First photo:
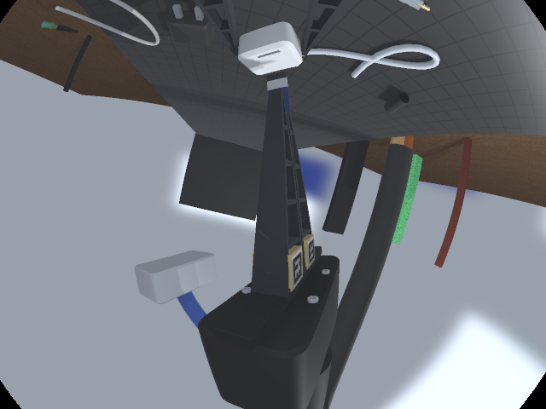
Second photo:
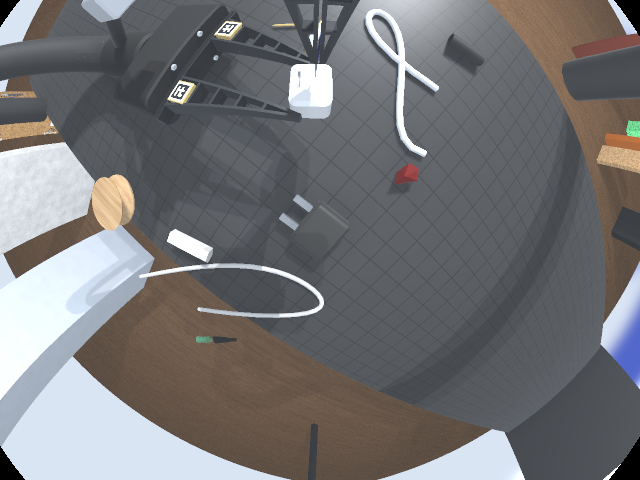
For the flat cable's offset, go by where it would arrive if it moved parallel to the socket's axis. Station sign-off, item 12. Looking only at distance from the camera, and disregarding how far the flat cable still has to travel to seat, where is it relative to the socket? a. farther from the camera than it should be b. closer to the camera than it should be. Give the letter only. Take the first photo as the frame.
a

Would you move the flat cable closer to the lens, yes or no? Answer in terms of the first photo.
Yes

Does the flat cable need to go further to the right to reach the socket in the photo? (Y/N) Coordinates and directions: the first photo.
N
